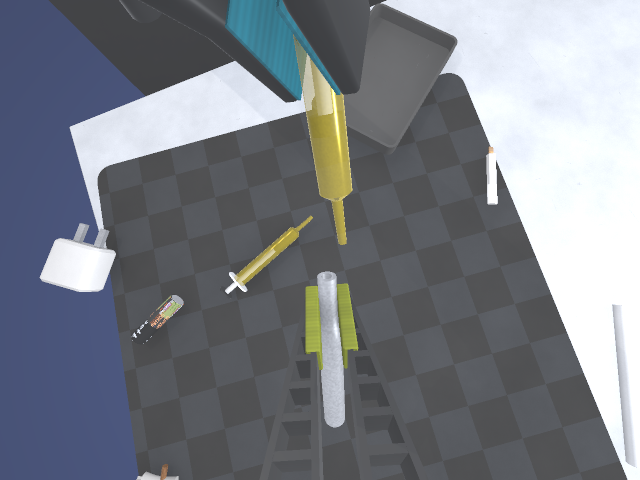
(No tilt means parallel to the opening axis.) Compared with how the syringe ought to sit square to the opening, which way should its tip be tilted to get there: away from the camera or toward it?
Toward it
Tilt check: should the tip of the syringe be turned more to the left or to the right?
left
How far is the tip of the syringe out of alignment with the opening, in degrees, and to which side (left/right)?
5 degrees, right
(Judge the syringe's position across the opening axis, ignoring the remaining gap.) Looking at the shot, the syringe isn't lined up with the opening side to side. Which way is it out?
Right
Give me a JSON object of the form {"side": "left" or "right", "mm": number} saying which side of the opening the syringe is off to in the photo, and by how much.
{"side": "right", "mm": 7.5}
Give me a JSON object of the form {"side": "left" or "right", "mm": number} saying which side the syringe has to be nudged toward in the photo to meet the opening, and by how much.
{"side": "left", "mm": 7.5}
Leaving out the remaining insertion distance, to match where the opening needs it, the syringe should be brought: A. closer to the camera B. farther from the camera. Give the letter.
B
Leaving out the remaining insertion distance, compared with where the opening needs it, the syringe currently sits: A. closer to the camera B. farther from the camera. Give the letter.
A
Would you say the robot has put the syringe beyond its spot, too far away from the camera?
No
